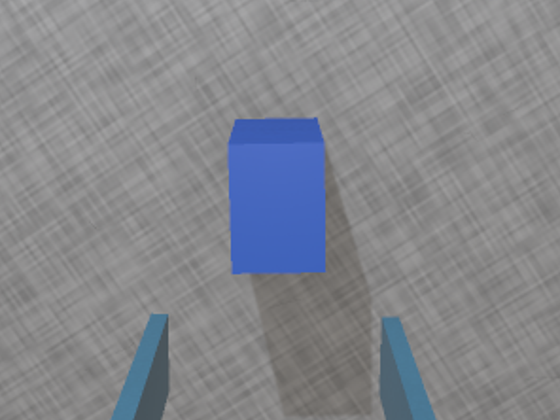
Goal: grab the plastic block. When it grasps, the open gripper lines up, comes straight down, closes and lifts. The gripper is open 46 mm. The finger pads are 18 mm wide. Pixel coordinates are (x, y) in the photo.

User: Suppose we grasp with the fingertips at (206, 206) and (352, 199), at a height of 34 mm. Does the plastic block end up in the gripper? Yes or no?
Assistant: Yes
